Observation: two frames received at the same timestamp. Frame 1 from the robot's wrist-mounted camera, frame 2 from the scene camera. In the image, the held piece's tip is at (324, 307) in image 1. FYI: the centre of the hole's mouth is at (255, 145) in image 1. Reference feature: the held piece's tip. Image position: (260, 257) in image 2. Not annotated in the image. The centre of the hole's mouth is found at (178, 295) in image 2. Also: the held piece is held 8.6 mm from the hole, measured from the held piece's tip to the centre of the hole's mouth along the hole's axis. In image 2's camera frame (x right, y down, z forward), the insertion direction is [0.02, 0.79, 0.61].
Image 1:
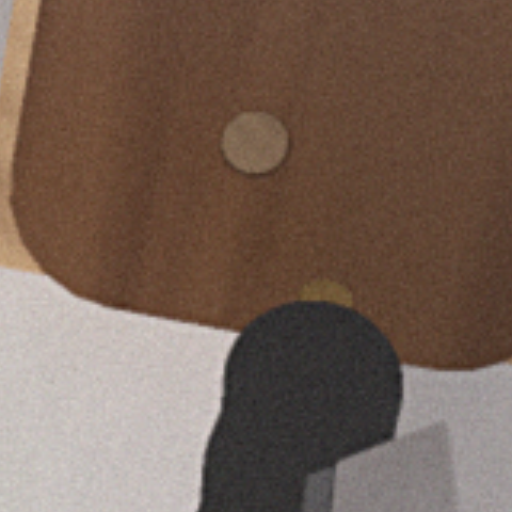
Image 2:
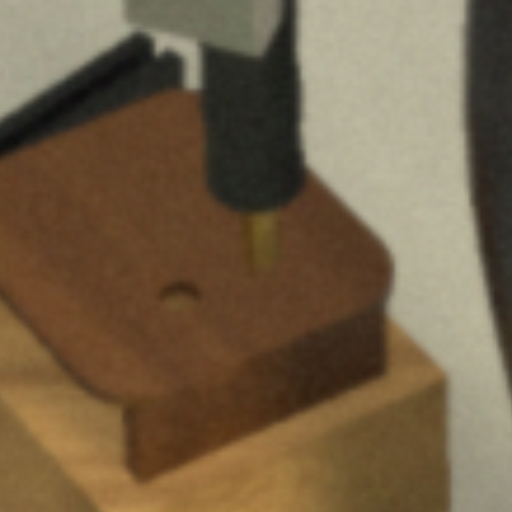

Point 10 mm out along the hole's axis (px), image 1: (262, 176)
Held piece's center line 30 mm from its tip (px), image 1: (296, 499)
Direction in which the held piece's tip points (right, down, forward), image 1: [0.01, -0.43, 0.90]
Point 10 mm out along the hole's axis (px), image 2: (175, 226)
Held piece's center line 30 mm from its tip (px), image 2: (249, 71)
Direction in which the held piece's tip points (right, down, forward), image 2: [0.03, 0.69, 0.72]
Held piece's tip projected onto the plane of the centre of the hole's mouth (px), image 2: (262, 316)
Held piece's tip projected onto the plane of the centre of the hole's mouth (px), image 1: (316, 275)
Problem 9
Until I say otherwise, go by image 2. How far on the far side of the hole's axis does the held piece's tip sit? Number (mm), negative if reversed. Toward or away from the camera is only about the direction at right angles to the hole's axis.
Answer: -4.0
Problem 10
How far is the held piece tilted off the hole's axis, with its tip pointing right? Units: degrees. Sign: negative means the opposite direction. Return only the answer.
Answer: 1
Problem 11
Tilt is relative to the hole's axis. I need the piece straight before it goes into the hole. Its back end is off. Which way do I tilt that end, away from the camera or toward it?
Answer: Away from the camera.
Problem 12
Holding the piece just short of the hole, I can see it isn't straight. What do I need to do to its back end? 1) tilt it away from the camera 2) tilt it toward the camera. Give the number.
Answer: 1
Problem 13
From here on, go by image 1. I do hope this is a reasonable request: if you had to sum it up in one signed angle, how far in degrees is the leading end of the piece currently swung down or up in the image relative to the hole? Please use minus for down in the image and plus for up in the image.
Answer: +5°
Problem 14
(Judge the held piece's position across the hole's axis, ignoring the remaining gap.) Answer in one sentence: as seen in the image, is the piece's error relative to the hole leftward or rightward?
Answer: Its error is rightward.
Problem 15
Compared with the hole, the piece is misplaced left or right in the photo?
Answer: Right
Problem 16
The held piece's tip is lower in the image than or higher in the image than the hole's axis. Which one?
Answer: Lower
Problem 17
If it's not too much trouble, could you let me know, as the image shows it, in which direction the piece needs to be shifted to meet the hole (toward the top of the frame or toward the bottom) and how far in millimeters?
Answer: Toward the top of the frame, 9.1 mm
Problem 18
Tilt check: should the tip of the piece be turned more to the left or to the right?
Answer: left
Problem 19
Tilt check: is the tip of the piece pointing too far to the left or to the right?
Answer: right
